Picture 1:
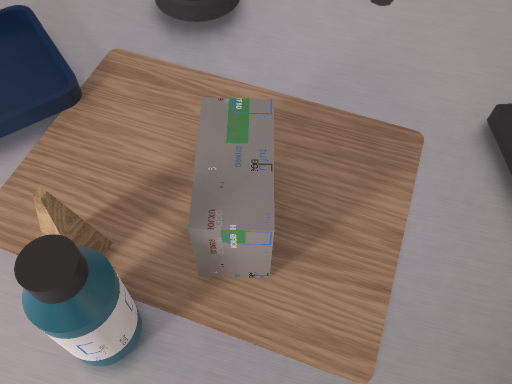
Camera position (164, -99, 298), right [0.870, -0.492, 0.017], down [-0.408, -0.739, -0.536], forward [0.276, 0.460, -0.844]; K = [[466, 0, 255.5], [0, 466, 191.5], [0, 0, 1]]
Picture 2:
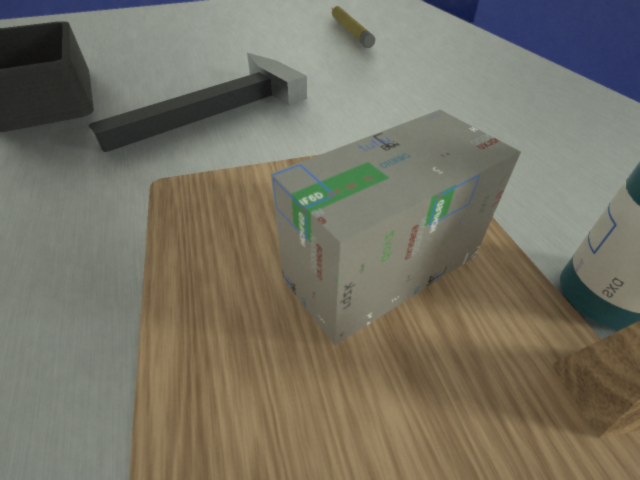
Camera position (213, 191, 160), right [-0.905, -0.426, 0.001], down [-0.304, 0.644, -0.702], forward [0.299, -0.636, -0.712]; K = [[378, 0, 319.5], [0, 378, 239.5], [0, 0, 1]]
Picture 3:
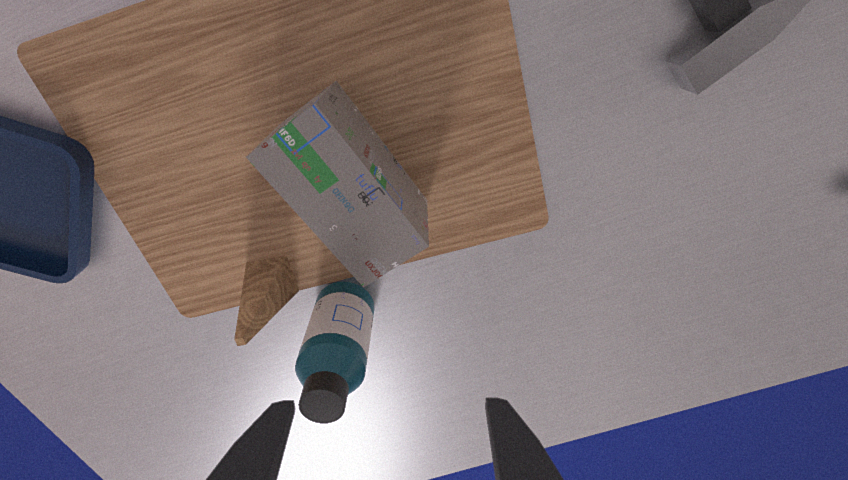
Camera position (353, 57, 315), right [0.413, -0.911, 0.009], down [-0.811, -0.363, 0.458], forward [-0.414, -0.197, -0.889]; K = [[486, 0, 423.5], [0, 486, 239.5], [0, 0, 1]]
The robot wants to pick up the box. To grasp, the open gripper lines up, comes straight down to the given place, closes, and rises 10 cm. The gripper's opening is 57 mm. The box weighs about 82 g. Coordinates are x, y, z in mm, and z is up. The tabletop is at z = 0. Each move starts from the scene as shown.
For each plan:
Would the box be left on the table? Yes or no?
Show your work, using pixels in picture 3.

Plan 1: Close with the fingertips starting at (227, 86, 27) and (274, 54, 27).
Open fingertips: (293, 175) and (369, 128)
Their height above the table: 27 mm
Way in: clear.
The fingers overlap it by 42 mm from their tips.
Width at the pads: 48 mm
Once gripped, the pads press on it head-on.
Weight: about 82 g
Center of mass: (349, 181), 20 mm horizontally from the middle of where it's gripped
The pads can hold that.
Answer: No

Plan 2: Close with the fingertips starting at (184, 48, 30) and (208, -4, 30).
Open fingertips: (328, 254) and (414, 253)
Their height above the table: 30 mm
Way in: clear.
The fingers overlap it by 38 mm from their tips.
They meet a corner or a slope.
That's too steep for friction to hold.
Answer: Yes

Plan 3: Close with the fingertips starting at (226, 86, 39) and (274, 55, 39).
Open fingertips: (289, 184) and (365, 133)
Their height above the table: 39 mm
Way in: clear.
The fingers overlap it by 30 mm from their tips.
Width at the pads: 47 mm
Once gripped, the pads press on it head-on.
Weight: about 82 g
Center of mass: (349, 181), 20 mm horizontally from the middle of where it's gripped
The pads can hold that.
Answer: No
